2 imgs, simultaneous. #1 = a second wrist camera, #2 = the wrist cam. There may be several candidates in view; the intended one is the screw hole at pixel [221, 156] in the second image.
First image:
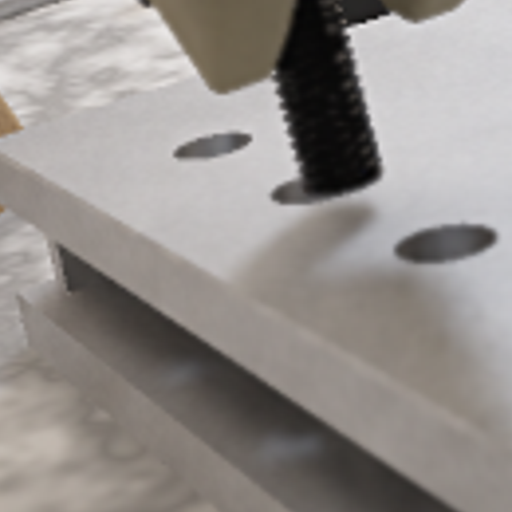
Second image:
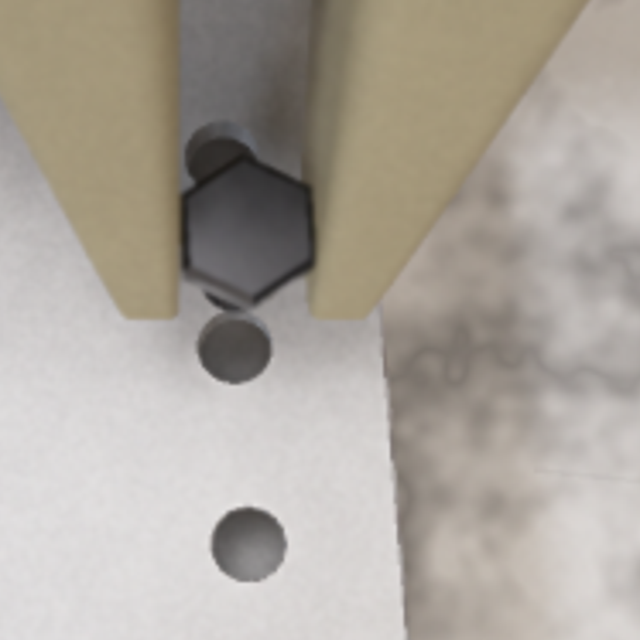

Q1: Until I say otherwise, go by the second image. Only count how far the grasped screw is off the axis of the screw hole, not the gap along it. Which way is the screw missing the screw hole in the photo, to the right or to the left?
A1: It's missing it to the right.
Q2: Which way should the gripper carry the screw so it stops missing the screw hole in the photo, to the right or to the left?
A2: It should carry it to the left.
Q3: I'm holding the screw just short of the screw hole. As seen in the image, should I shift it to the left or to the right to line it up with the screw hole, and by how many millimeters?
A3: To the left, 1.1 mm
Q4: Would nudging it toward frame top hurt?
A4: No
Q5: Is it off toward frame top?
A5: No
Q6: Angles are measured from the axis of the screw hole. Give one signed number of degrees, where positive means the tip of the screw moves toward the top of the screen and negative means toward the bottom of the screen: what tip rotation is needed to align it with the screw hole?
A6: -2.4
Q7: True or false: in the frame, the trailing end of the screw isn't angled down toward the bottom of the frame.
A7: False
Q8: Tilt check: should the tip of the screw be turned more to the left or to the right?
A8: right
